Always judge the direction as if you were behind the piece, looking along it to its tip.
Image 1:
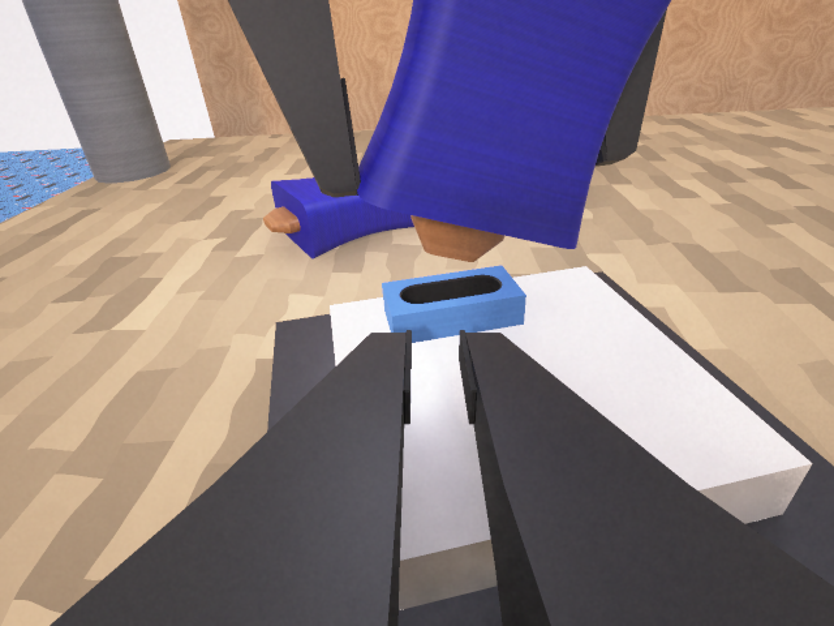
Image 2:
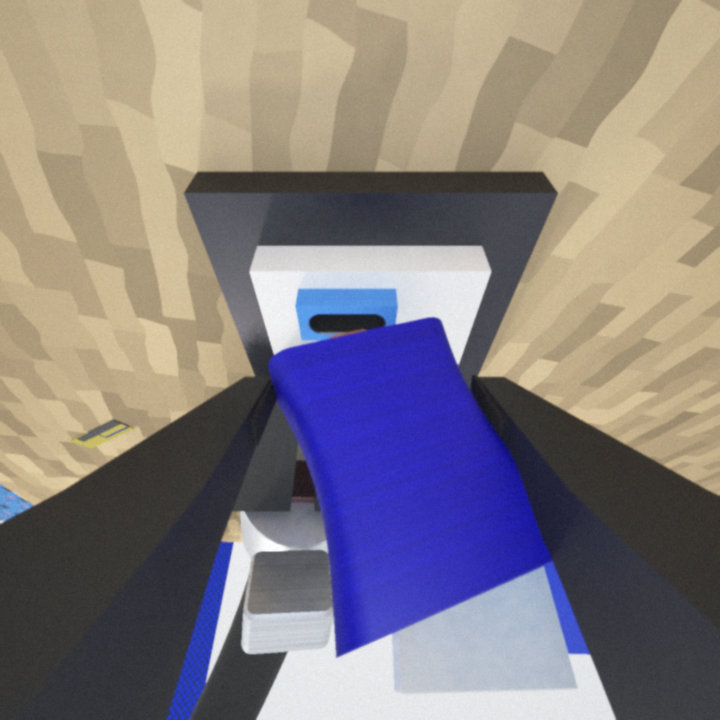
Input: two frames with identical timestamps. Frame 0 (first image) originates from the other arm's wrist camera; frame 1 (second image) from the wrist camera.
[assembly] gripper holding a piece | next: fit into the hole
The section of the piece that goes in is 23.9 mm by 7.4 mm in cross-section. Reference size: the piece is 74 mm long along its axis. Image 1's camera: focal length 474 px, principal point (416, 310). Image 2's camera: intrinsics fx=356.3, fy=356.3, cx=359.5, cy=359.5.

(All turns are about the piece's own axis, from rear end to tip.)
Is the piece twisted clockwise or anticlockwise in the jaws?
clockwise
